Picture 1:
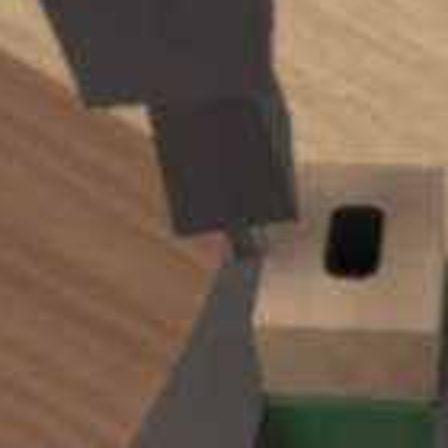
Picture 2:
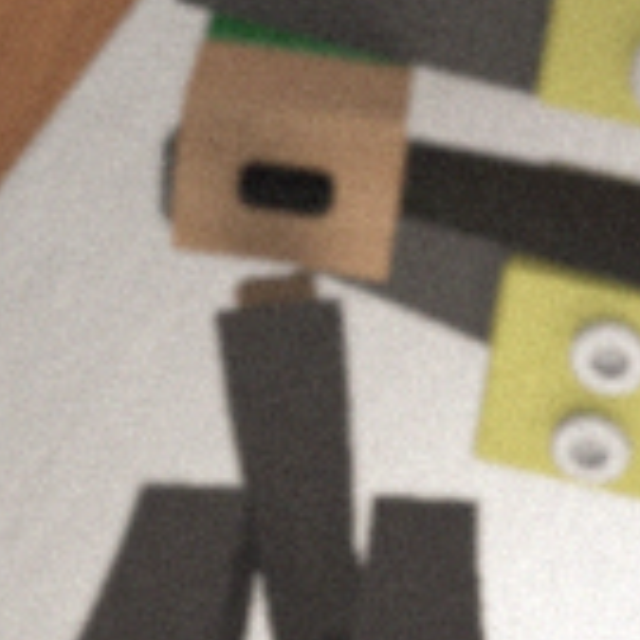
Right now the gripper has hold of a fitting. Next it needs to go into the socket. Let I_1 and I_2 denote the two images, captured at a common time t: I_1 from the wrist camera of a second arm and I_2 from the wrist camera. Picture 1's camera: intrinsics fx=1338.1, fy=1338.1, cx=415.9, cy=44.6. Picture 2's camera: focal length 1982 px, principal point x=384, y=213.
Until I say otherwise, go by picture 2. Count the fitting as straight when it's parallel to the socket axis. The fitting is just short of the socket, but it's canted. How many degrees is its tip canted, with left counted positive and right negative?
+11°

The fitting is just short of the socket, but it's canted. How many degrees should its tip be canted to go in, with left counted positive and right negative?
-11°

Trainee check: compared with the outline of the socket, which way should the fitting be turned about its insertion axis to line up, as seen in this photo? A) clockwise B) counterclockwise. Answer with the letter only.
A

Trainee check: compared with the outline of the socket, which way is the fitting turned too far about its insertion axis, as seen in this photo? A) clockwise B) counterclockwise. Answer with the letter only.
B

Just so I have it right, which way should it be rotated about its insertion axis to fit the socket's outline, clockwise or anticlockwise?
Clockwise

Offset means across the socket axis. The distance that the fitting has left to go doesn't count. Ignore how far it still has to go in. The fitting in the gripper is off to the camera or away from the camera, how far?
Away from the camera, 7.1 mm.

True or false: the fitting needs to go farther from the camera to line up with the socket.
False
